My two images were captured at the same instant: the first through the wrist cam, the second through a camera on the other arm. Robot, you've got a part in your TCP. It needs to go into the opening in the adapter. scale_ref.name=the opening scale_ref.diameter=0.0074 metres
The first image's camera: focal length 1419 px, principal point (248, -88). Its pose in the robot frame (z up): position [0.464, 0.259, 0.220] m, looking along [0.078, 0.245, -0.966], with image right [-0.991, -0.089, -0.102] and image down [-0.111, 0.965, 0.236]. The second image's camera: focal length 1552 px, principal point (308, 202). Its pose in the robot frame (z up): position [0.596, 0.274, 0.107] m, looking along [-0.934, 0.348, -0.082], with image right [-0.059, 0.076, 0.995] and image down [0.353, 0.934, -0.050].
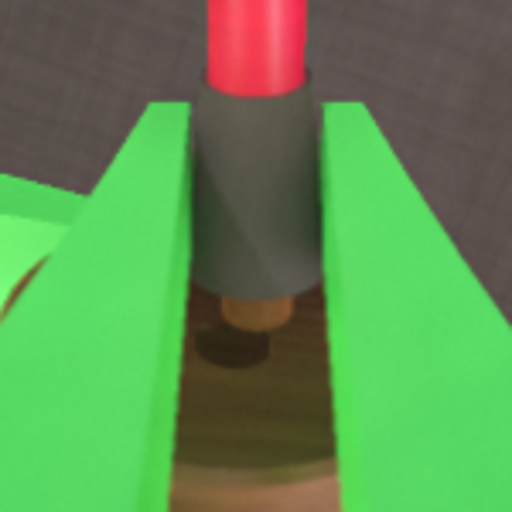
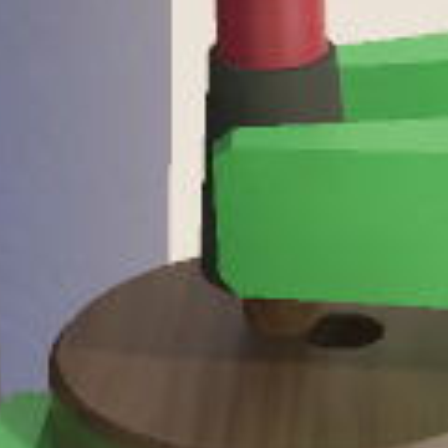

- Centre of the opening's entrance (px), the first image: (232, 343)
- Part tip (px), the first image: (256, 311)
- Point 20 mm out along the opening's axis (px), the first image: (249, 157)
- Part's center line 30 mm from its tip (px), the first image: (256, 31)
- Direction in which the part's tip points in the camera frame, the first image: [0.00, 0.96, 0.29]
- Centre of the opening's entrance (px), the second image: (340, 330)
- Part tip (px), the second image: (282, 316)
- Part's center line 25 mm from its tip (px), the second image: (272, 55)
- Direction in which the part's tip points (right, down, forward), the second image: [0.03, 0.90, 0.43]
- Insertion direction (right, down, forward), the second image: [0.02, 0.94, 0.35]
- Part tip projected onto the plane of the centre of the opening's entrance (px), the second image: (282, 321)
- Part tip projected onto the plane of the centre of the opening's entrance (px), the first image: (256, 315)
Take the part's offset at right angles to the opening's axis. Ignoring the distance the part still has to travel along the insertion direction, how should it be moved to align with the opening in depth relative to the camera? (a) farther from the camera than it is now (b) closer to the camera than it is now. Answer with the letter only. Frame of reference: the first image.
b
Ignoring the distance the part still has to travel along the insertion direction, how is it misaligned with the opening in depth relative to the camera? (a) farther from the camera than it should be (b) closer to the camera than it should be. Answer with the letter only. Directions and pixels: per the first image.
a
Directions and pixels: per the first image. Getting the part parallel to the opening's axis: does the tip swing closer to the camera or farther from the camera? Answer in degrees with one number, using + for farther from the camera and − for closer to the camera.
0
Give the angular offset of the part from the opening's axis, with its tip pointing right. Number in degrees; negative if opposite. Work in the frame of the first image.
5
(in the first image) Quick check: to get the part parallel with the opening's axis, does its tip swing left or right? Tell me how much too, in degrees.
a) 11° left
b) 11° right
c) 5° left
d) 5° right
c
